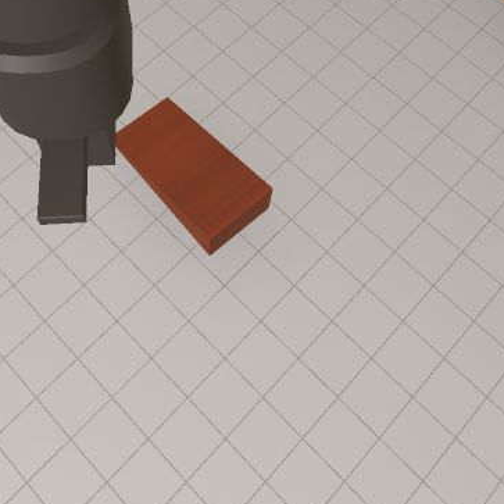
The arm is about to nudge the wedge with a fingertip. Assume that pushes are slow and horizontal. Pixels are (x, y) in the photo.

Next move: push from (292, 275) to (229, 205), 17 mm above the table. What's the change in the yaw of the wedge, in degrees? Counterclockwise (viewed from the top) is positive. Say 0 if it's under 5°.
0
